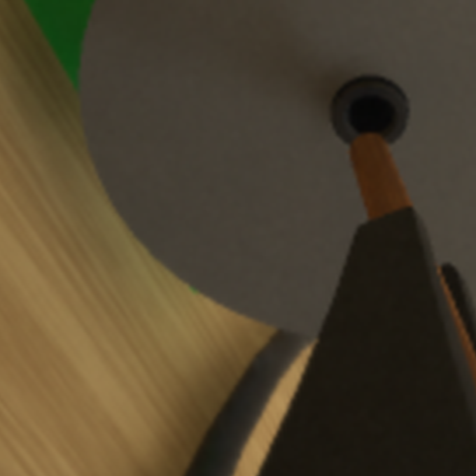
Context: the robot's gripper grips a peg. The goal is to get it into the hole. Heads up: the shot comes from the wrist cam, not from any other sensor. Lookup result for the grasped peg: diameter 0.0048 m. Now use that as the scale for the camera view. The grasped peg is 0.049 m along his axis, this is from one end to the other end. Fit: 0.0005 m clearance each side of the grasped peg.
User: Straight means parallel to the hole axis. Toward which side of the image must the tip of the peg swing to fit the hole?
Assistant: Right
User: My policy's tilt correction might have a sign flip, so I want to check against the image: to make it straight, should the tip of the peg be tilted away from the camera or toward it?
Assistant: The tip should be tilted toward the camera.
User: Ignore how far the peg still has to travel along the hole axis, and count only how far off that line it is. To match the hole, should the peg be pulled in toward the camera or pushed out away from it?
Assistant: Pulled in
